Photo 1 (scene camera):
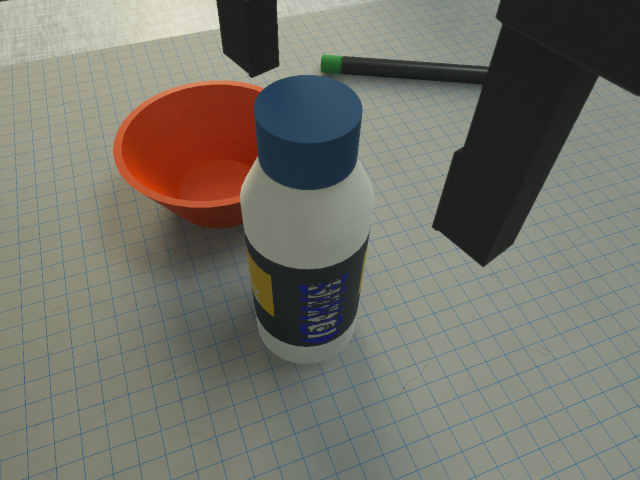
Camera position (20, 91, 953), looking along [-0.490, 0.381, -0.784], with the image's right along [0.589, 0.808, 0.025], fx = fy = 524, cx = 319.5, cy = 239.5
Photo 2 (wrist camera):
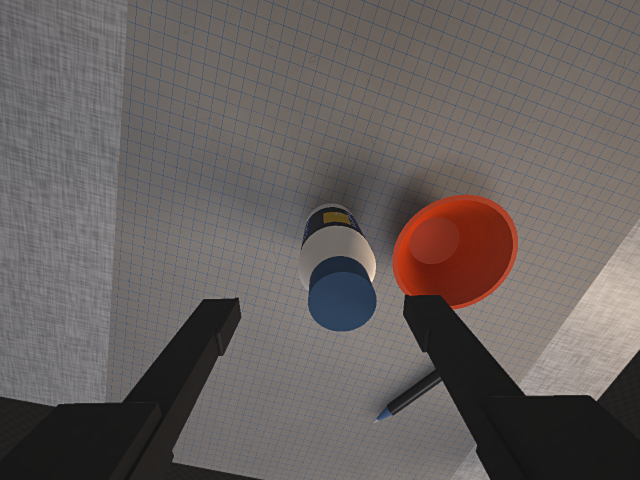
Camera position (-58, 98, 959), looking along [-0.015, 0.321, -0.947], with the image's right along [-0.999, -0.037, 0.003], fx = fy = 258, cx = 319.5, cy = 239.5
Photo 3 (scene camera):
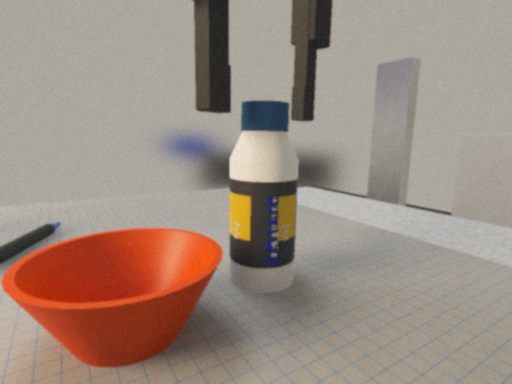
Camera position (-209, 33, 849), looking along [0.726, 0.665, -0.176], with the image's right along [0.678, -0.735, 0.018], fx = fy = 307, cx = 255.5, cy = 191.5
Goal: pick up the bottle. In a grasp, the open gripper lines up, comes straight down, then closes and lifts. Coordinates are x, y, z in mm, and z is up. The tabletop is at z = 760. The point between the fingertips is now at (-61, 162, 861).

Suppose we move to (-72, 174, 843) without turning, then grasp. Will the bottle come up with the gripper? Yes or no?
No
